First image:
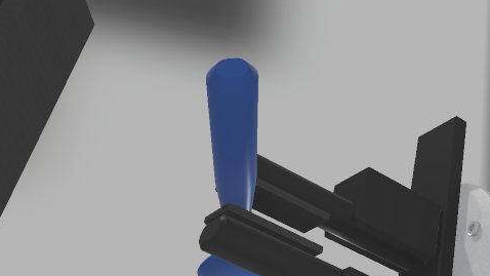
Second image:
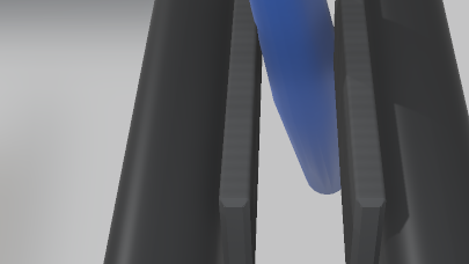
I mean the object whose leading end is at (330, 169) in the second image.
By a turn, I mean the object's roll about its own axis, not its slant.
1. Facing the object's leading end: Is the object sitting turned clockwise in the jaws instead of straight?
no
